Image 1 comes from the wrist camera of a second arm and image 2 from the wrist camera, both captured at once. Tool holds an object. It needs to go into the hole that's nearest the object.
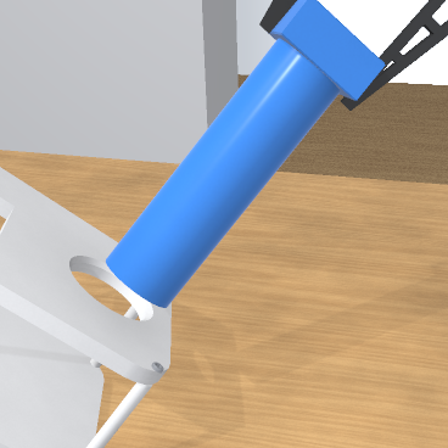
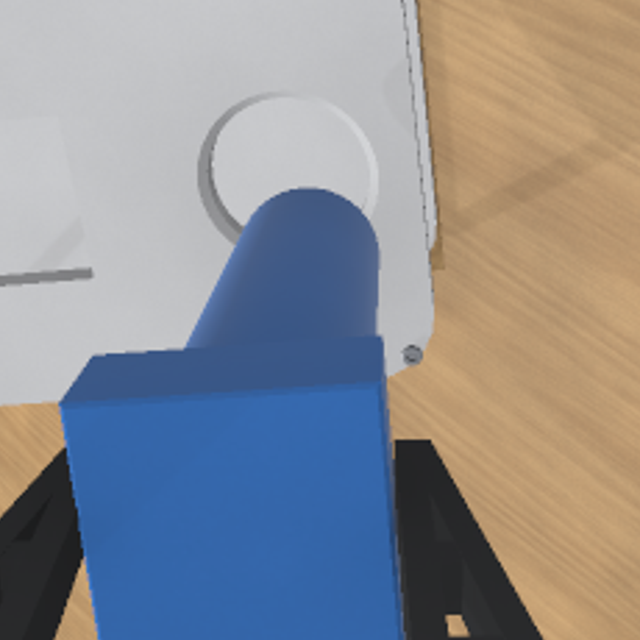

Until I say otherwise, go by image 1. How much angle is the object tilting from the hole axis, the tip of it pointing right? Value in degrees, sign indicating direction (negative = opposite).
-2

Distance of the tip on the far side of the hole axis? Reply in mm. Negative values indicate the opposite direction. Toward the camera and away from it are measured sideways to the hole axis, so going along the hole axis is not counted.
-11

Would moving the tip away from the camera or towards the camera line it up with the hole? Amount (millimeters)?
11 mm away

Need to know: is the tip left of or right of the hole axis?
right

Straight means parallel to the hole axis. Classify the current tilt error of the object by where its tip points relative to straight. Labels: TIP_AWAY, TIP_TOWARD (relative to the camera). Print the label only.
TIP_TOWARD

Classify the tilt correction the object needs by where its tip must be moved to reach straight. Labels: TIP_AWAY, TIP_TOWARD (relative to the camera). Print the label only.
TIP_AWAY
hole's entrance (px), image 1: (112, 287)
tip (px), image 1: (137, 283)
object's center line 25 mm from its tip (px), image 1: (179, 229)
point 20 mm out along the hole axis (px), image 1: (142, 246)
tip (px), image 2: (309, 256)
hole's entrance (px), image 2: (287, 180)
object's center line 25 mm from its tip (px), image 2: (299, 294)
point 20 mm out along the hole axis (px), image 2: (274, 215)
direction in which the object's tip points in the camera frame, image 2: [0.04, -0.28, 0.96]
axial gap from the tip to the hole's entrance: 12 mm
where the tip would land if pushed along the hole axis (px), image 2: (315, 234)
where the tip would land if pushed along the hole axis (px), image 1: (119, 307)
